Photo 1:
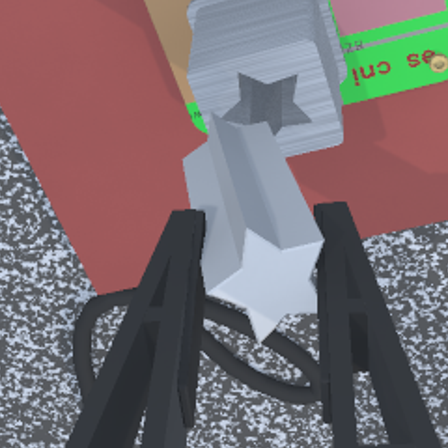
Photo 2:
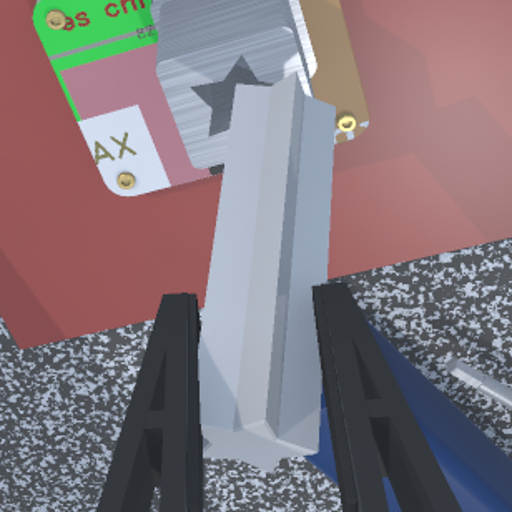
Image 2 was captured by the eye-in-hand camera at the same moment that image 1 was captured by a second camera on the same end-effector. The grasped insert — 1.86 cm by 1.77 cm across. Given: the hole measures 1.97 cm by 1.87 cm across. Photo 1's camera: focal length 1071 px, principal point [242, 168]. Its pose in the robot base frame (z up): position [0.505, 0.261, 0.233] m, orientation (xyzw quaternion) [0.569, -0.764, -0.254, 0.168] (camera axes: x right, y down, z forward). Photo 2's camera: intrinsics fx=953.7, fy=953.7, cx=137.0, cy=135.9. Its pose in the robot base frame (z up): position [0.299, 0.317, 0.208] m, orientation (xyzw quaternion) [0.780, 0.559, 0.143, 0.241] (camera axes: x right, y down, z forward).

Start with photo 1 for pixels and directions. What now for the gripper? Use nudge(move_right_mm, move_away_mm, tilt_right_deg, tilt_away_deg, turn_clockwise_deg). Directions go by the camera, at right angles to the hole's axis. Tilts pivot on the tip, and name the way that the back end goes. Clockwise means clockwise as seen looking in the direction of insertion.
nudge(7.0, -5.1, -7, 18, -12)
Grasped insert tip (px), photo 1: [230, 152]
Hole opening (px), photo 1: [266, 107]
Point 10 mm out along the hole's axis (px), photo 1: [265, 134]
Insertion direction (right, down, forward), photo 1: [0.03, -0.58, 0.81]
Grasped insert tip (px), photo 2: [281, 104]
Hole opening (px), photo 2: [240, 101]
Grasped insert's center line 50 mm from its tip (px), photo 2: [257, 348]
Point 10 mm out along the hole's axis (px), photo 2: [242, 128]
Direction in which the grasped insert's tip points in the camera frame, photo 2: [0.17, -0.76, 0.63]
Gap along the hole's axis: 9.5 mm
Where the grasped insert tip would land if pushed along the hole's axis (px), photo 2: [277, 79]
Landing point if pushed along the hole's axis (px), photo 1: [232, 126]
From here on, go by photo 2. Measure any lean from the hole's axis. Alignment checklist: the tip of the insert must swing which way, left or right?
left
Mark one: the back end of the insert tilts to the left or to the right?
left
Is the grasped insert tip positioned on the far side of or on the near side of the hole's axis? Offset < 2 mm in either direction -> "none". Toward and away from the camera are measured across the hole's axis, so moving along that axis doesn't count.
Near side
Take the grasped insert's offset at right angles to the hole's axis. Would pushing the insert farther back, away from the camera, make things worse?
No
